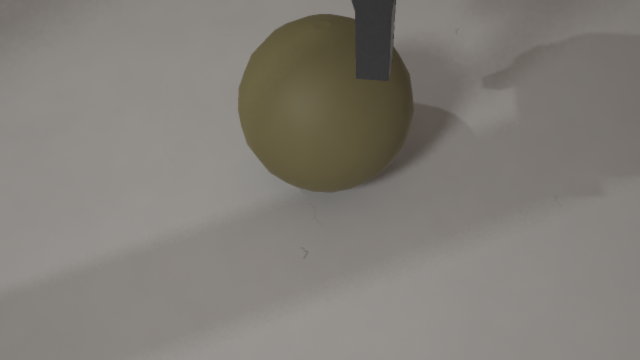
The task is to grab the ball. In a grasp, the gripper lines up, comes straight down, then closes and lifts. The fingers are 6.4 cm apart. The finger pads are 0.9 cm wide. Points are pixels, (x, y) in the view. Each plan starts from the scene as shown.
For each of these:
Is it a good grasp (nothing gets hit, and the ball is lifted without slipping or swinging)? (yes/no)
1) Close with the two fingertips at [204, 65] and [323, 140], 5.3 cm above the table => no
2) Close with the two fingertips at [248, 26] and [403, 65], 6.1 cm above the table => no
